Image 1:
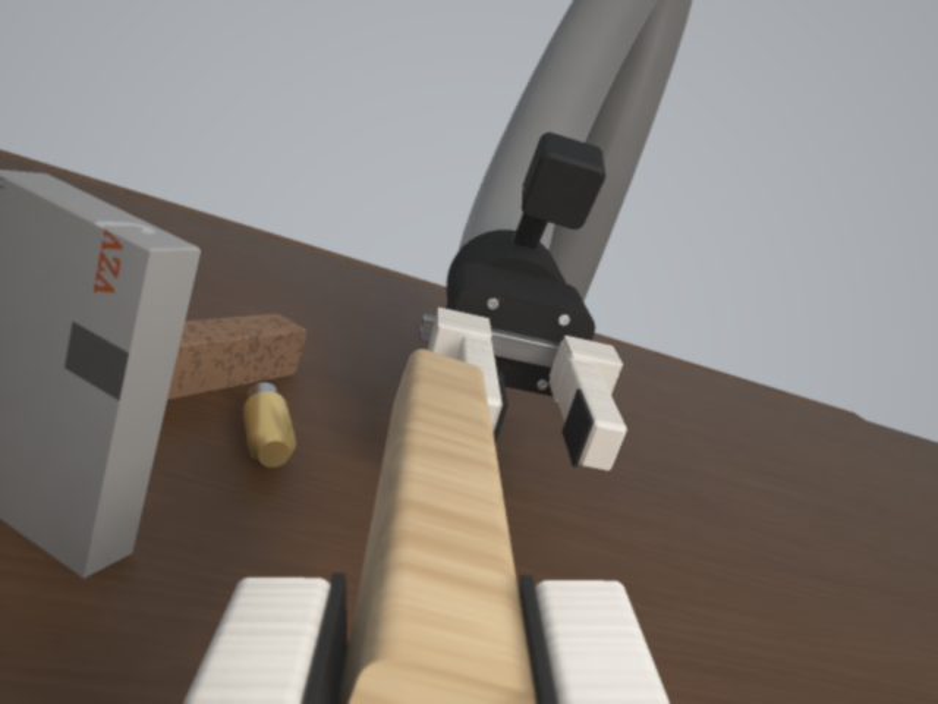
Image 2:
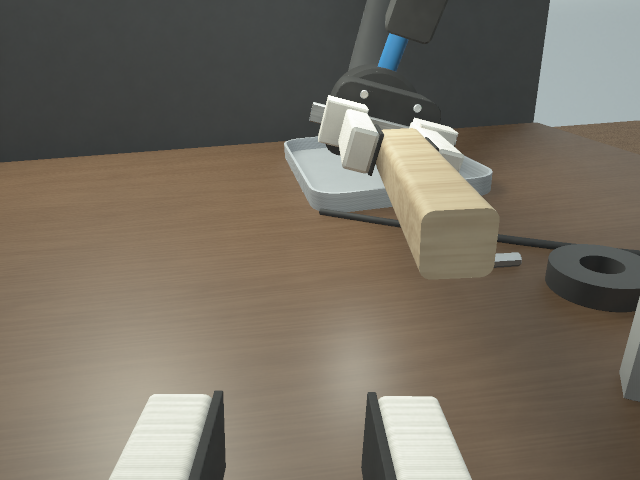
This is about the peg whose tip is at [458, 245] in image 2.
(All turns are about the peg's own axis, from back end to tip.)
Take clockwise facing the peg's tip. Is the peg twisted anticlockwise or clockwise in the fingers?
Anticlockwise

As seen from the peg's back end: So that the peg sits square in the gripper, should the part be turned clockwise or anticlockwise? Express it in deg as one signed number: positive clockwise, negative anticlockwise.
-17

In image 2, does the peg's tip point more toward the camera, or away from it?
Toward

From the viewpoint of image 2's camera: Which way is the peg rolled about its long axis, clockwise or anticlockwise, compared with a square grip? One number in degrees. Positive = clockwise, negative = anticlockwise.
-17

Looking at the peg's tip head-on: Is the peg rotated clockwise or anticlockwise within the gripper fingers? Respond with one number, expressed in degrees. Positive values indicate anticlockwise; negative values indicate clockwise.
17
